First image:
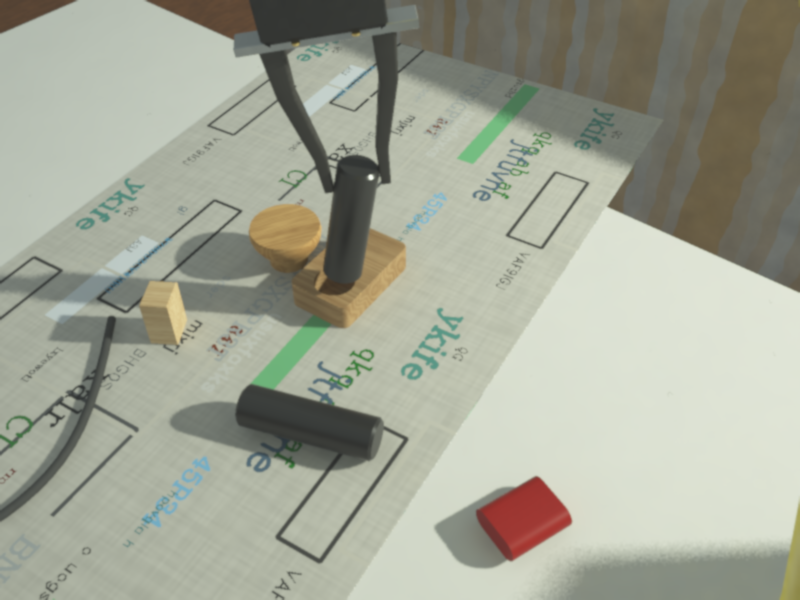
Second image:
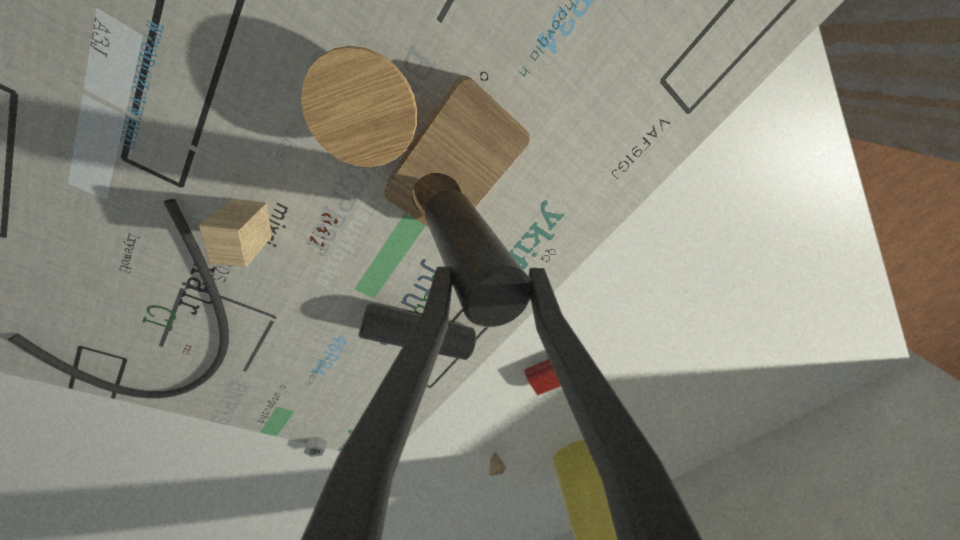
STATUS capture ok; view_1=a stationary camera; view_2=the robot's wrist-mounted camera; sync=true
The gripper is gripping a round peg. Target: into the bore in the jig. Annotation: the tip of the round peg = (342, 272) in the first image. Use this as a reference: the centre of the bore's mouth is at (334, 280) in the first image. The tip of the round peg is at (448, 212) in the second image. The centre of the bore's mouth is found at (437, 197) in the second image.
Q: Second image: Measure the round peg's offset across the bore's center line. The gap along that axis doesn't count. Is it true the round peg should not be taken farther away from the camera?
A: Yes
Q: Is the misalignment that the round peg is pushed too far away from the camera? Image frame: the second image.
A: Yes
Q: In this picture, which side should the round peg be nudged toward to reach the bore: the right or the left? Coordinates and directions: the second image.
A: It should be nudged toward the left.
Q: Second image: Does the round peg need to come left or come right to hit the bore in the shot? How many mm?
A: Left, 6 mm
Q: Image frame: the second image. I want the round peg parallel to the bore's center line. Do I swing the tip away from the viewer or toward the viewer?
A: Toward
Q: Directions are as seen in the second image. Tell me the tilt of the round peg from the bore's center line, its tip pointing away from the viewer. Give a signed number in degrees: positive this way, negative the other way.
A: 1.8
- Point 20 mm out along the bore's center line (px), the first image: (333, 261)
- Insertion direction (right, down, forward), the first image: [0.00, 0.70, 0.71]
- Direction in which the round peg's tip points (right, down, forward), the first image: [-0.16, 0.73, 0.67]
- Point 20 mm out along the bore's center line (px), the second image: (437, 210)
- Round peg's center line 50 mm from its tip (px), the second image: (470, 250)
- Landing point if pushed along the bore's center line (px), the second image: (447, 203)
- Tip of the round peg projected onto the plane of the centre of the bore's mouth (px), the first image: (343, 284)
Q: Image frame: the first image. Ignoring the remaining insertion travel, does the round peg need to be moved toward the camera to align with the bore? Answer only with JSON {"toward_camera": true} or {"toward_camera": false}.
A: {"toward_camera": false}
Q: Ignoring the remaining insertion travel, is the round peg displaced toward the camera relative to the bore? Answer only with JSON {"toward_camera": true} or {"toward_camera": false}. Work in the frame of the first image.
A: {"toward_camera": true}
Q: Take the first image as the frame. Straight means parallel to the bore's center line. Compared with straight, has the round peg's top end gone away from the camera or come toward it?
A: Away
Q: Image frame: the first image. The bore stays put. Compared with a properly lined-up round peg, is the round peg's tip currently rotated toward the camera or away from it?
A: The tip is rotated 2.0° toward the camera.
